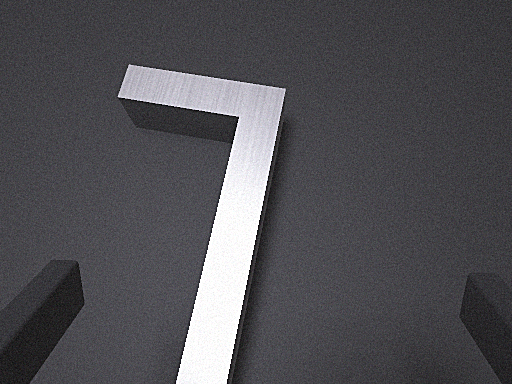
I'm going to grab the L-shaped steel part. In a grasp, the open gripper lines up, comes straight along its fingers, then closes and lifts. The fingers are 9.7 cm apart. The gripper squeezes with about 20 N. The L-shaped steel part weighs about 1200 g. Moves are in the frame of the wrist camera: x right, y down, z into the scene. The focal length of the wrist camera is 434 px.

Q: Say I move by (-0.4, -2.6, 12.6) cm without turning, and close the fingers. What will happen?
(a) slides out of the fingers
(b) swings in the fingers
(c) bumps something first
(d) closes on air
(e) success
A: e
